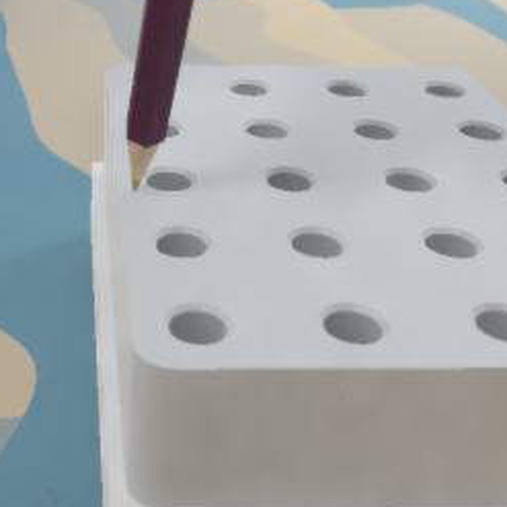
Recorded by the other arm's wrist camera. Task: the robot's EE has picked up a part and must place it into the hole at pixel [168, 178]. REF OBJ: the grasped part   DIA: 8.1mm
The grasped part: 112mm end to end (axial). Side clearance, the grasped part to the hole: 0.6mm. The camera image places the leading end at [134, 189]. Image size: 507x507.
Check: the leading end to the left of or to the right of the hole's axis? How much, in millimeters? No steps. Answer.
6.6 mm left
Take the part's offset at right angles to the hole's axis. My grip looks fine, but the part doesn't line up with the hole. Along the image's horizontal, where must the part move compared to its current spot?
To the right of it.
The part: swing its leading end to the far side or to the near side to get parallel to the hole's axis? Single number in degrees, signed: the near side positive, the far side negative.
18
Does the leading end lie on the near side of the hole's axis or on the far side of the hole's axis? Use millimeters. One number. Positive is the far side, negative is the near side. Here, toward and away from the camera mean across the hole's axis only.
-6.3
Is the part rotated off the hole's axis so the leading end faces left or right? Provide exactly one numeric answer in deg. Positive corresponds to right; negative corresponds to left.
-6
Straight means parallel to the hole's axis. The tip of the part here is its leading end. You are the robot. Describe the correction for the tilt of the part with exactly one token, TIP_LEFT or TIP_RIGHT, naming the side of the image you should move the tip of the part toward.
TIP_RIGHT
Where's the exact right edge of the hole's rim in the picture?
[191, 179]
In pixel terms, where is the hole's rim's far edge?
[169, 168]
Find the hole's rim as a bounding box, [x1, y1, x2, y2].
[146, 168, 191, 188]
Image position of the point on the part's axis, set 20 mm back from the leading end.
[148, 112]
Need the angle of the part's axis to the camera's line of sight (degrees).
44
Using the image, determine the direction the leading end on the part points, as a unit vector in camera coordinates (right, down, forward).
[-0.10, 0.62, 0.78]
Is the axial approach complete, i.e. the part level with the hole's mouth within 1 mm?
yes
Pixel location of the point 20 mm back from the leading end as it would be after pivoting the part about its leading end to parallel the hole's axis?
[139, 93]
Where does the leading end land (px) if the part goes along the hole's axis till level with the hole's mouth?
[134, 191]
